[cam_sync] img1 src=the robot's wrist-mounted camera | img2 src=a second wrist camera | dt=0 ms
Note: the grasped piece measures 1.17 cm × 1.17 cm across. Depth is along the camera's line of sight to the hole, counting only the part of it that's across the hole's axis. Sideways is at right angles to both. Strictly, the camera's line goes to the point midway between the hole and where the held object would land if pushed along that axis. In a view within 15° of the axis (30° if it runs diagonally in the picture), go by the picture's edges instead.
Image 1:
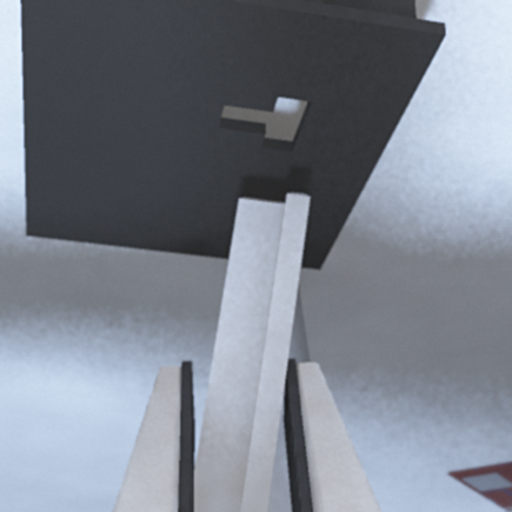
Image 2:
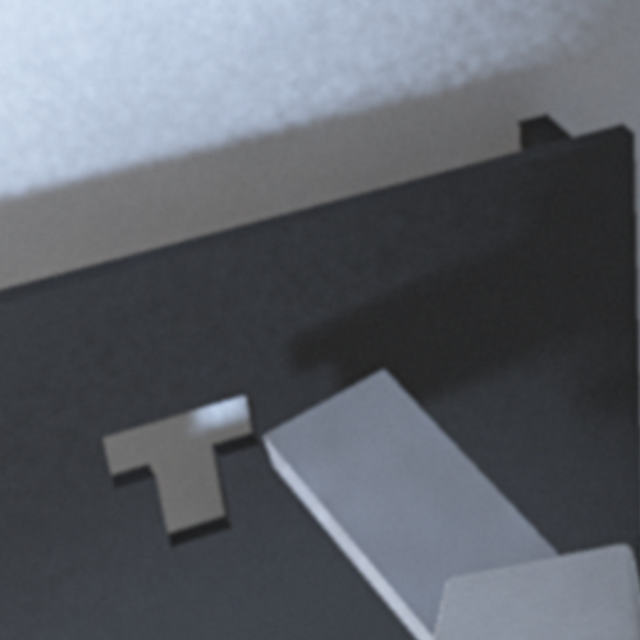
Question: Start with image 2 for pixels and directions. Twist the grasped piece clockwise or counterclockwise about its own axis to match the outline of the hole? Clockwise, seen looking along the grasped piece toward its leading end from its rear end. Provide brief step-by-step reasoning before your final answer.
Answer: Across its leading end, its midline runs from (284, 473) to (385, 417)
Matched to the hole, that would run from (282, 466) to (386, 425)
So it's rolled about 10° counterclockwise
Final answer: Clockwise
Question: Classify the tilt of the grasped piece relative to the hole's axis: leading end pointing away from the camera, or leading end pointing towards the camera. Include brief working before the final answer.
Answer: If it were straight, the grasped piece would be seen about 38° from end-on
It's seen about 46° from end-on
Its rear end leans 46 - 38 = 8° away from the camera, so its leading end points towards the camera
Final answer: Towards
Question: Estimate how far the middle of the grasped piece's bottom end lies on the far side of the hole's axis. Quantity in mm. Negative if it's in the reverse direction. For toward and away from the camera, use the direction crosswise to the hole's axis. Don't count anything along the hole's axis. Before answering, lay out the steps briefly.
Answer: Image 2: leading end at (335, 445), hole at (190, 478)
Image 1: leading end at (274, 204), hole at (261, 122)
Let g be the gap along the axis, d the offset away from image 2's camera, and s the offset to the right in image 2
s ≈ 12.0 mm
In image 2 it looks 3.9 mm out along the axis: 0.6 g + 0.8 d - 0.04 s = 3.9
In image 1 it looks 2.4 mm across the axis (right is positive): -0.99 d + 0.15 s = 2.4
Solving: g = 8.1 mm, d = -0.6 mm
Final answer: -0.6
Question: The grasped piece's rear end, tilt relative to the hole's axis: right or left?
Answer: Right
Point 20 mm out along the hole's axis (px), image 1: (259, 227)
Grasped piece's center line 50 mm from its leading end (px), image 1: (230, 495)
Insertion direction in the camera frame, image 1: [0.03, -0.90, 0.44]
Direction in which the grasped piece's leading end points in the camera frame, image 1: [0.15, -0.93, 0.35]
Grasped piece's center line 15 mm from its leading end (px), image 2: (423, 545)
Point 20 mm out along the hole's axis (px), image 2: (267, 604)
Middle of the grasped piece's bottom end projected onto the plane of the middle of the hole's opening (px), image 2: (302, 399)
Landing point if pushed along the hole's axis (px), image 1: (274, 165)
